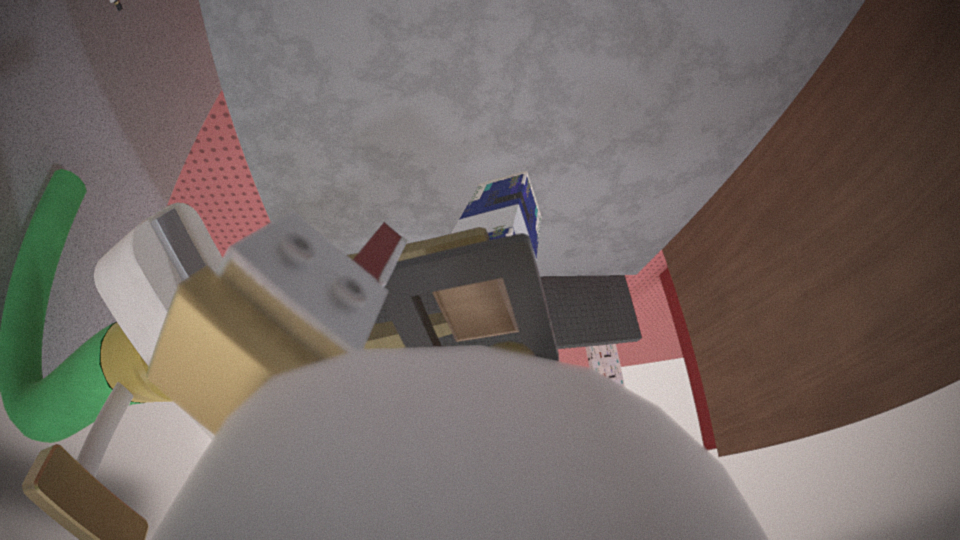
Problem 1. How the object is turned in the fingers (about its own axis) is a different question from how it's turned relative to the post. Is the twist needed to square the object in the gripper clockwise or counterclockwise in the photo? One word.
counterclockwise
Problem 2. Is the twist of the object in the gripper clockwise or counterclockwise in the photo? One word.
clockwise
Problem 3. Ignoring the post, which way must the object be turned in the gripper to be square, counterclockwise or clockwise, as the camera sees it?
It must be turned counterclockwise in the gripper.
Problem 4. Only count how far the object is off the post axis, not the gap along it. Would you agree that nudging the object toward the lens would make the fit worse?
Yes
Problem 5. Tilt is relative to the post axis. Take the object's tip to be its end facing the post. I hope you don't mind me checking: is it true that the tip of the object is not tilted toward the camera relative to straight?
Yes
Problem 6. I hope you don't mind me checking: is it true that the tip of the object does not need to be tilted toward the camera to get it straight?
No
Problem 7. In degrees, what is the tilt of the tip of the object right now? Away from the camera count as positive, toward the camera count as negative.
+2°
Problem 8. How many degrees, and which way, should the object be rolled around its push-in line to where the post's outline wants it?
3° counterclockwise.
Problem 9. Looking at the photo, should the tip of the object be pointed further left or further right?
It should be pointed further right.
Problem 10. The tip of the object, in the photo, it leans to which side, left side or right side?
left
